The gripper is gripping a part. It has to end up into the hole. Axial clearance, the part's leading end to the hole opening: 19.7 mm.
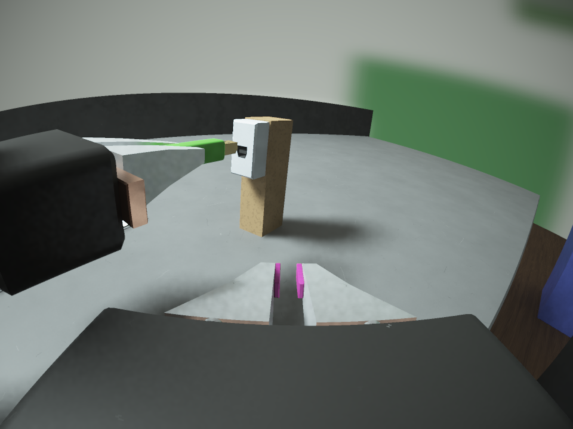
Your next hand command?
Tilt the part's rear end 2° toward the viewer, pivoting on its leading end. Move the part 4.2 mm toward the bottom of the picture and 10.7 mm away from the viewer. Then guide it straight in.
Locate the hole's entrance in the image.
(241, 151)
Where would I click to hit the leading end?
(233, 147)
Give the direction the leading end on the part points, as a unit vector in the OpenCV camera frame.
[0.56, -0.28, 0.78]
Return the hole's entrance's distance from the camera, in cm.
19.5 cm
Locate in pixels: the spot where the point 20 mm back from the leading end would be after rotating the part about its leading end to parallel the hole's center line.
(209, 151)
